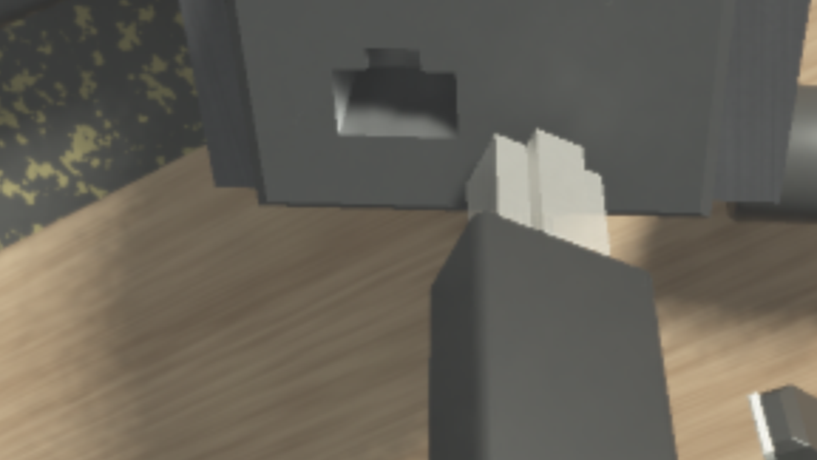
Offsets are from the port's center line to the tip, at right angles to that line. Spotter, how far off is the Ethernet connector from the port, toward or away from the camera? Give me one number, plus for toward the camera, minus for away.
-4 mm
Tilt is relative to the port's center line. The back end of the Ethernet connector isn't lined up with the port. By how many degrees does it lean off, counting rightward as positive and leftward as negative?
+5°
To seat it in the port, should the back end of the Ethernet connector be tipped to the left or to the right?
left
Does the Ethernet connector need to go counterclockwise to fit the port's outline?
Yes
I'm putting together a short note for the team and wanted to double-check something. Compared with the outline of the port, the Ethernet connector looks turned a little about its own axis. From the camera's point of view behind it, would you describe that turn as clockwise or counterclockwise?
Clockwise
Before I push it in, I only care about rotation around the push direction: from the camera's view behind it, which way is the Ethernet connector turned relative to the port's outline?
Clockwise
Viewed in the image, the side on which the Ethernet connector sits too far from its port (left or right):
Right
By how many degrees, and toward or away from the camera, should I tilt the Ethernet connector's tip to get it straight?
7 degrees, away from the camera.
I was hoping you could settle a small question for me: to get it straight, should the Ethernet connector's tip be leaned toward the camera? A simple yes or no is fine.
No
